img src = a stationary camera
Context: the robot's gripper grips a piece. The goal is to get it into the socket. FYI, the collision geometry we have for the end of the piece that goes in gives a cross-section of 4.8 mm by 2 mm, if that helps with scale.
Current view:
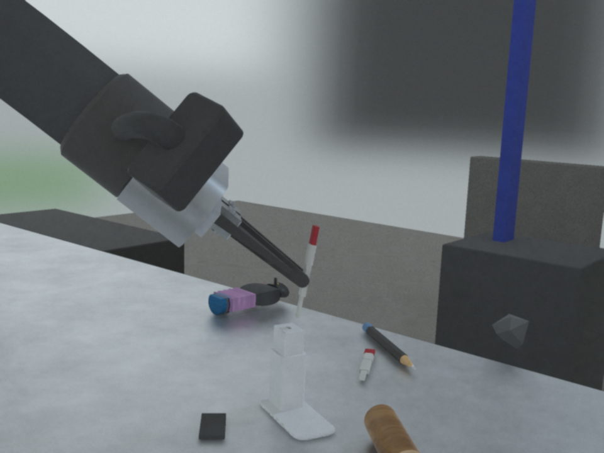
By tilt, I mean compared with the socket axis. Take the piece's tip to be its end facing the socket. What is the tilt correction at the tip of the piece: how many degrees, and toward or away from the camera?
4.1° away from the camera
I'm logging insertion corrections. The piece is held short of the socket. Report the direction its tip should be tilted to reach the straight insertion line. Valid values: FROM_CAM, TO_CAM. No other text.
FROM_CAM
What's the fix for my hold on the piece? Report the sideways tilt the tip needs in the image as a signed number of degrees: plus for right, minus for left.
9.1°
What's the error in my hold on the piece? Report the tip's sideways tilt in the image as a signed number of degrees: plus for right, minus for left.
-9.1°
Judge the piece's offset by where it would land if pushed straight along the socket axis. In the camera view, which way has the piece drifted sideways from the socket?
To the right
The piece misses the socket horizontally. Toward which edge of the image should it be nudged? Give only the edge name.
left
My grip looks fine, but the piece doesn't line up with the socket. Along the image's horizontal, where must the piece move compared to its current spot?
To the left of it.
